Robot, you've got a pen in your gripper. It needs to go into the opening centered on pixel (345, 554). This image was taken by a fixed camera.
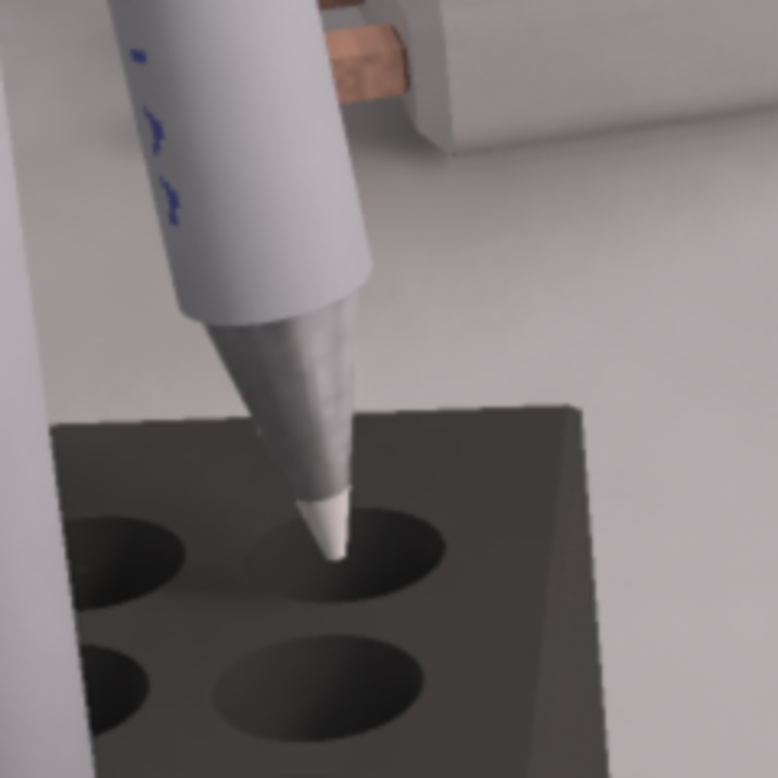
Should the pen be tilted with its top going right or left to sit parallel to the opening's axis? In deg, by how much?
6.1 degrees right
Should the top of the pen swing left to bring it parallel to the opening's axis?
no
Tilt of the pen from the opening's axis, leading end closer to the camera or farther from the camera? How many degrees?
3.5 degrees closer
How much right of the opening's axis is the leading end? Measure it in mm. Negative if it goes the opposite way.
-0.5
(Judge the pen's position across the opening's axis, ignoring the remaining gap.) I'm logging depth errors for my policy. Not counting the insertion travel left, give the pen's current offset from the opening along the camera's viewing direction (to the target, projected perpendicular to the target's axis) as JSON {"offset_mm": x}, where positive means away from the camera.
{"offset_mm": -6.1}
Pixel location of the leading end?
(335, 555)
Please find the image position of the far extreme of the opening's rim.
(340, 508)
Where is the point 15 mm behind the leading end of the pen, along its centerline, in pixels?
(274, 280)
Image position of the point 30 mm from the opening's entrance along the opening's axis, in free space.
(289, 10)
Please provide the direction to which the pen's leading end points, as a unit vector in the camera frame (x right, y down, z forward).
[0.20, 0.92, 0.34]
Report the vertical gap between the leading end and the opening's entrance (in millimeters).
3.2
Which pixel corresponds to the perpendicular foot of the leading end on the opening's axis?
(339, 499)
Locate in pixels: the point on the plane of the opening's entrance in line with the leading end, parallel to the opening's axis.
(341, 612)
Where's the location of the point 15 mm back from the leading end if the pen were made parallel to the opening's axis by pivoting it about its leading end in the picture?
(307, 282)
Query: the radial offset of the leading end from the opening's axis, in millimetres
6.1
